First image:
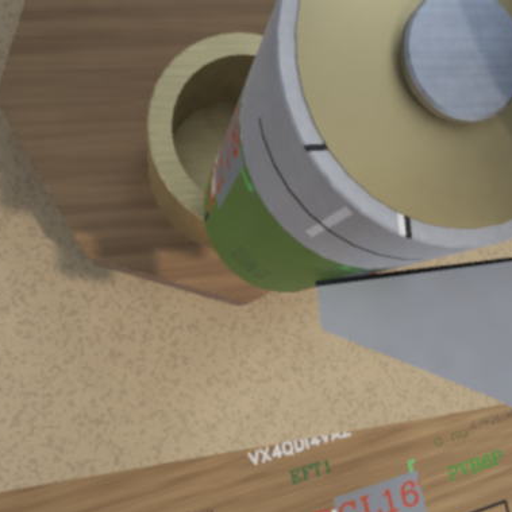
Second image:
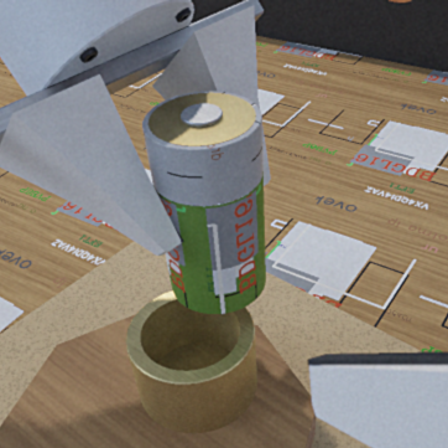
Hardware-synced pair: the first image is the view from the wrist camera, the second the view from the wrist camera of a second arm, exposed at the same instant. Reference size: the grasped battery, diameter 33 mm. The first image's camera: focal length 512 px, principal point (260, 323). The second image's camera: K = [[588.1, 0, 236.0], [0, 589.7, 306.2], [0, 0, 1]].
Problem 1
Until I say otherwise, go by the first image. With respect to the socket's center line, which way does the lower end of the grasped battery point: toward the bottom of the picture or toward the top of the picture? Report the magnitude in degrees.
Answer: 0 degrees
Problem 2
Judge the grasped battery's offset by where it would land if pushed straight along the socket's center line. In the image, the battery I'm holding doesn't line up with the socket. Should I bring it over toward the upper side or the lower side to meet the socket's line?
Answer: upper
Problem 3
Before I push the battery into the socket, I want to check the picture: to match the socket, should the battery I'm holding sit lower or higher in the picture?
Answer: higher
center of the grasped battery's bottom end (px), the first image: (284, 212)
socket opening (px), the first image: (250, 132)
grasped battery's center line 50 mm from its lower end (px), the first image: (399, 111)
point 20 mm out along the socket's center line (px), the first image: (272, 91)
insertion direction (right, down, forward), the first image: [-0.21, 0.00, 0.98]
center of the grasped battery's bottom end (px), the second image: (218, 280)
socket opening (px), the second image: (190, 331)
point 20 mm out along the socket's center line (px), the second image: (183, 288)
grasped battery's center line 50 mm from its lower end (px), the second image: (205, 153)
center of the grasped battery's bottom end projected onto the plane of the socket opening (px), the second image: (220, 296)
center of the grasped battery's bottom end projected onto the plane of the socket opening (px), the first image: (275, 219)
